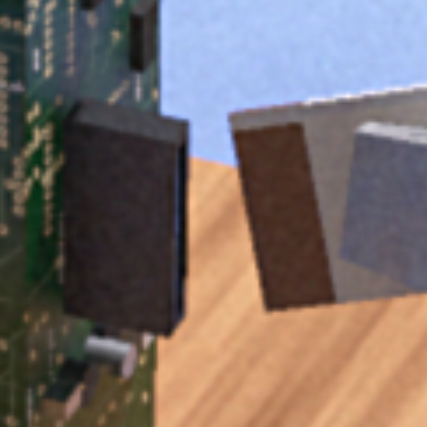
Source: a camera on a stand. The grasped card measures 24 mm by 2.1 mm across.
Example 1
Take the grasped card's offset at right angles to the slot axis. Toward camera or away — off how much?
5.4 mm away from the camera.
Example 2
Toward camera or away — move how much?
5.4 mm toward the camera.
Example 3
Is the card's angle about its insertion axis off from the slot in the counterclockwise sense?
No.
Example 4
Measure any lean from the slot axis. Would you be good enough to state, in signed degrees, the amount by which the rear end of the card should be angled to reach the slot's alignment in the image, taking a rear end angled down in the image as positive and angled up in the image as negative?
+18°
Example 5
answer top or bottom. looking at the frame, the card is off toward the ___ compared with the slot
top
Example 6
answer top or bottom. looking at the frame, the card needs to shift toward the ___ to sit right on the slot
bottom
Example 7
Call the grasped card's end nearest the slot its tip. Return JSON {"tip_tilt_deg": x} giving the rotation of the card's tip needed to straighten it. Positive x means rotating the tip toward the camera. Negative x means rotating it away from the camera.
{"tip_tilt_deg": 12}
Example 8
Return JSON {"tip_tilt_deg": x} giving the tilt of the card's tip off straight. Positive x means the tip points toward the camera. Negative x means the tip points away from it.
{"tip_tilt_deg": -12}
